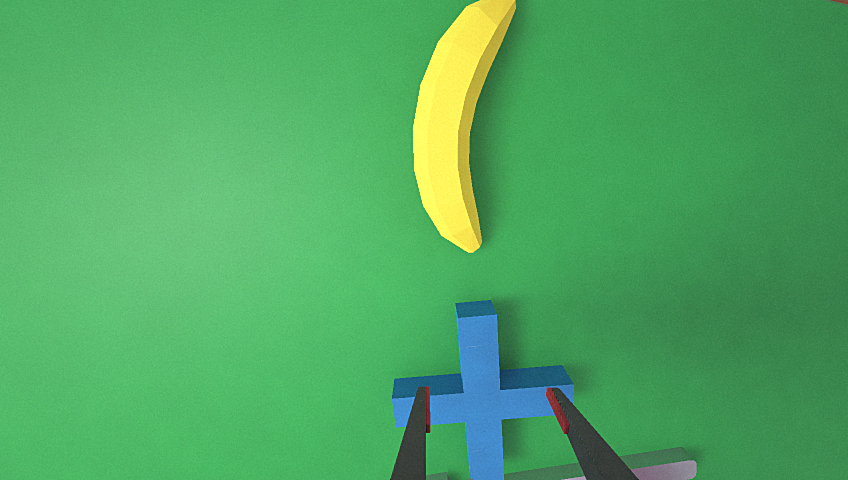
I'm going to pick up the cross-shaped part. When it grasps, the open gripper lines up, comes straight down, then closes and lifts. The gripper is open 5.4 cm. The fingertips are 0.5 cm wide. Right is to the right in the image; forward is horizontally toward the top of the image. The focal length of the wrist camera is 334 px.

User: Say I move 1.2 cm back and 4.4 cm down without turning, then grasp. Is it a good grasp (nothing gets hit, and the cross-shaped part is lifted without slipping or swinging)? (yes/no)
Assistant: yes

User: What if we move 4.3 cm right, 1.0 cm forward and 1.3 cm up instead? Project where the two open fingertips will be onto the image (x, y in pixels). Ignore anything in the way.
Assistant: (532, 393) and (661, 394)

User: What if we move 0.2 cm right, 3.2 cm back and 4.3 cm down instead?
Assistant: (431, 383) and (519, 384)

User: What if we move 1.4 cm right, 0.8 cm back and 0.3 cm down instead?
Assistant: (457, 400) and (570, 401)

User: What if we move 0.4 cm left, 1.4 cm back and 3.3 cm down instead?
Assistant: (422, 369) and (517, 369)

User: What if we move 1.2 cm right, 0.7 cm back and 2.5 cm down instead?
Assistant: (450, 367) and (550, 368)

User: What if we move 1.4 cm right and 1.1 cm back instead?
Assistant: (459, 410) and (572, 411)

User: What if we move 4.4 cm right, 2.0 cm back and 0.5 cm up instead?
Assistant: (523, 435) and (639, 435)
